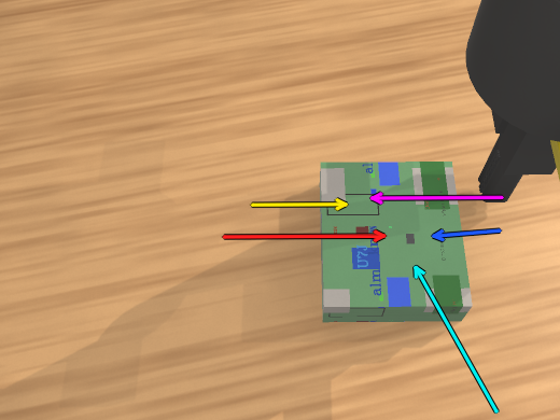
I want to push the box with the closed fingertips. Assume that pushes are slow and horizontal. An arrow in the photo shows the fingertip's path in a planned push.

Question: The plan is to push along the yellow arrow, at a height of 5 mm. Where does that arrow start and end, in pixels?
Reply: From (252, 204) to (345, 204)

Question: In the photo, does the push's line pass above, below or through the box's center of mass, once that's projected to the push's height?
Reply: Above it

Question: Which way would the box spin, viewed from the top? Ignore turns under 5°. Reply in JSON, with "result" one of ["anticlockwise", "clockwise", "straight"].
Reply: {"result": "clockwise"}
